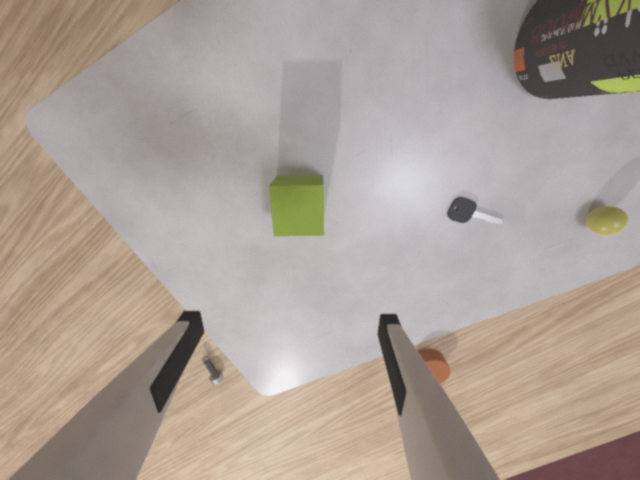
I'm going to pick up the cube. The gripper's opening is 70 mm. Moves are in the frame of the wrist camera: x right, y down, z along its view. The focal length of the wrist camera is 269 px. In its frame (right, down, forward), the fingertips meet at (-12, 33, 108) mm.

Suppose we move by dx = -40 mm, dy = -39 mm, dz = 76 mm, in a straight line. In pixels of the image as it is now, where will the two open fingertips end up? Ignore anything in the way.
(193, 230) and (295, 231)

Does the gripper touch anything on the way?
No

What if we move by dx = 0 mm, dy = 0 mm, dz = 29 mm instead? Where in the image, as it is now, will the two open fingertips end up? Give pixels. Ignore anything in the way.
(228, 304) and (365, 306)

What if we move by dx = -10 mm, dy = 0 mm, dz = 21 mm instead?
(200, 308) and (347, 310)

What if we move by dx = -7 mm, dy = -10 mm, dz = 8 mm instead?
(194, 291) and (356, 293)

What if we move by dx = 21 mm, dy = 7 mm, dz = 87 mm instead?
(284, 294) and (381, 295)

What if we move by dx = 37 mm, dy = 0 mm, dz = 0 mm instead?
(294, 321) and (469, 324)

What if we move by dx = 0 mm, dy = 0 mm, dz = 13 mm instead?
(216, 312) and (371, 314)

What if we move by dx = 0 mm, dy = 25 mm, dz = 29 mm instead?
(228, 353) and (365, 355)

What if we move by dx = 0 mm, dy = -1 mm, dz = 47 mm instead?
(238, 295) and (360, 297)
